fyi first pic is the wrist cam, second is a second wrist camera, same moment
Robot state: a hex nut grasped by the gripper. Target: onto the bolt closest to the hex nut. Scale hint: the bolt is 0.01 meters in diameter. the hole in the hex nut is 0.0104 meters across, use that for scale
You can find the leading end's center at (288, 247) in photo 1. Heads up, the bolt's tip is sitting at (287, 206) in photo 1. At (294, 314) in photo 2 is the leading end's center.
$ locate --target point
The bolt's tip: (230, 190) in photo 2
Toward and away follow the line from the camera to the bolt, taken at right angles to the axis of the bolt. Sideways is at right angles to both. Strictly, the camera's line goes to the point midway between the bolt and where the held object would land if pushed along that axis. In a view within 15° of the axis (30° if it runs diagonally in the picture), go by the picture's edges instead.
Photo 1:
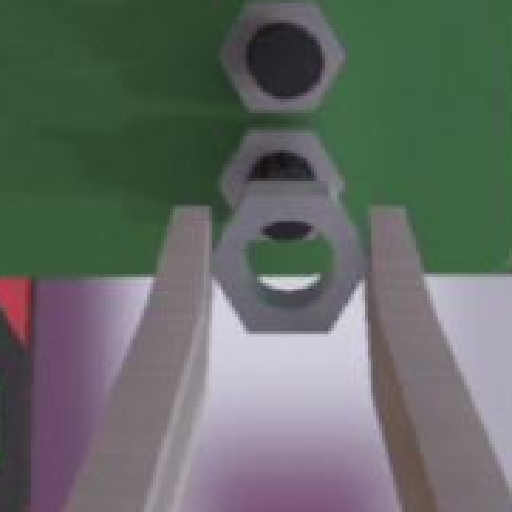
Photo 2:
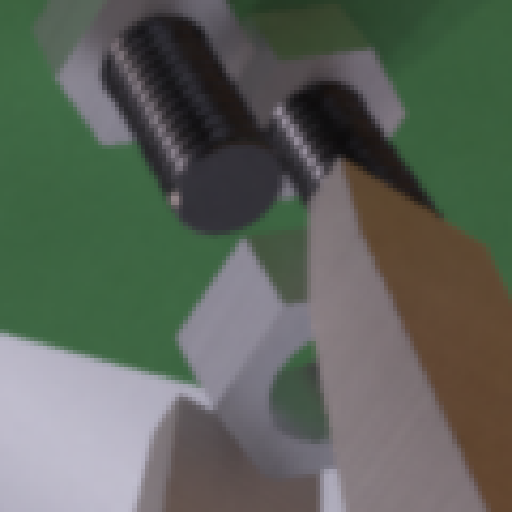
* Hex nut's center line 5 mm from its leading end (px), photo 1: (288, 257)
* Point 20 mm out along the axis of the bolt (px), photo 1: (295, 234)
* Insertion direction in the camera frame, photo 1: [-0.04, -0.21, 0.98]
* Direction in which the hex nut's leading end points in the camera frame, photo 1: [0.00, -0.26, 0.97]
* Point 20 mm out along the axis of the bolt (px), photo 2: (323, 350)
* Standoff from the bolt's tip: 17.4 mm
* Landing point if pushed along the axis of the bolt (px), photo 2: (215, 176)
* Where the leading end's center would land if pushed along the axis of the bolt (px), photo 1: (282, 221)
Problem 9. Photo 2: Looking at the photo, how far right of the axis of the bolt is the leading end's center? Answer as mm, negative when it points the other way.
-0.5
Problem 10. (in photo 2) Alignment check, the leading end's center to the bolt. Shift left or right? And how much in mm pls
Right, 0.5 mm
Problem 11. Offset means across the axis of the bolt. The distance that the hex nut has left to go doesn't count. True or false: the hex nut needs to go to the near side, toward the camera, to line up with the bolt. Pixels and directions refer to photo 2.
False
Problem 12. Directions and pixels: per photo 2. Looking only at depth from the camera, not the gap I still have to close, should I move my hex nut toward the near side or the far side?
Toward the far side.
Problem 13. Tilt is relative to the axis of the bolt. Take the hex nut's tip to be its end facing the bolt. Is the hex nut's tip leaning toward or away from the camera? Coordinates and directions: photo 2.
It's leaning away from the camera.
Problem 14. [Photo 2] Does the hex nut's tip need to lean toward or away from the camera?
It needs to lean toward the camera.
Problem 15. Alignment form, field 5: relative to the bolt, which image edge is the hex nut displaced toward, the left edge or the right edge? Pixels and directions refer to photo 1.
Left edge
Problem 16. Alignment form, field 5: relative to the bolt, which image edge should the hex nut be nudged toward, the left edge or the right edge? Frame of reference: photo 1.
Right edge
